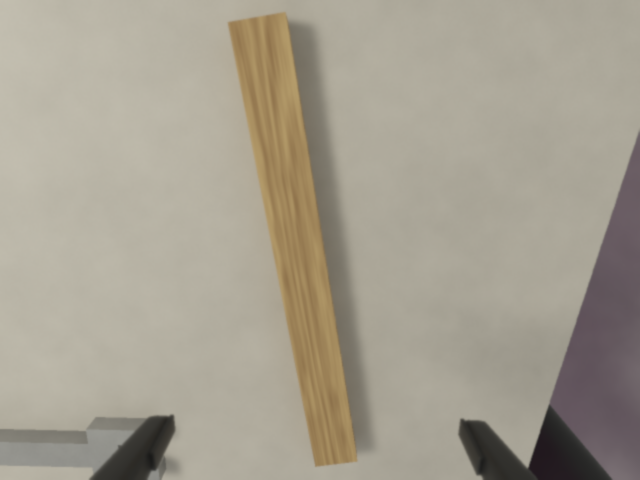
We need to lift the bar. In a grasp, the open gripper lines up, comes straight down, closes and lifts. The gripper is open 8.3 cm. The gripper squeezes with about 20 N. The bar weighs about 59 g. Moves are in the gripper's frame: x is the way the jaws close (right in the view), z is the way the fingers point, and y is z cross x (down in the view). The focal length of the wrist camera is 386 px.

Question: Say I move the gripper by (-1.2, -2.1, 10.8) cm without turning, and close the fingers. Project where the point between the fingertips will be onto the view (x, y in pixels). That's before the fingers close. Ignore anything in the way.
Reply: (297, 248)

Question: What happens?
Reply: It's held firmly, and lifts cleanly.

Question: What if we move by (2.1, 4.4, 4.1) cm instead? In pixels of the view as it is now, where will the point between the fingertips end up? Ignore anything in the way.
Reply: (366, 441)

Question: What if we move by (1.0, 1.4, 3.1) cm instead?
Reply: (342, 395)

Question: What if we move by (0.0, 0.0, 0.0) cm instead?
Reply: (317, 425)
